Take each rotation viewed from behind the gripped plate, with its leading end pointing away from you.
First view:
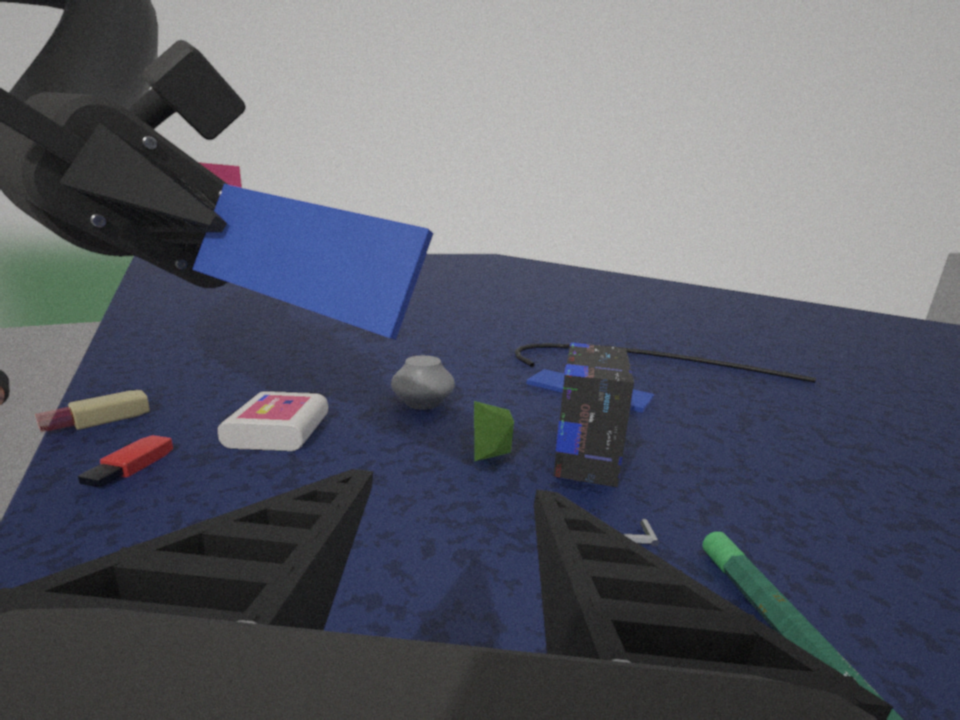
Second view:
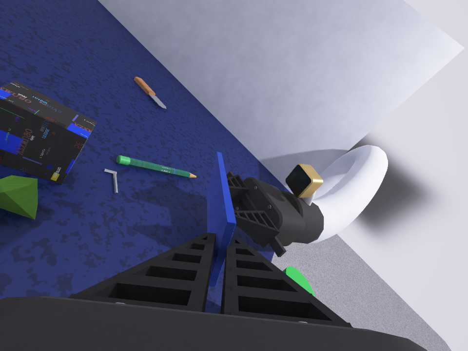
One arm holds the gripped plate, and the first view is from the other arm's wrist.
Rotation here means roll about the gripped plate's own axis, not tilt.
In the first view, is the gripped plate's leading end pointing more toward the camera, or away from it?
Toward

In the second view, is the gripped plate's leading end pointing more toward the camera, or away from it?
Away

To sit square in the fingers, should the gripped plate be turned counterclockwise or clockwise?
Counterclockwise
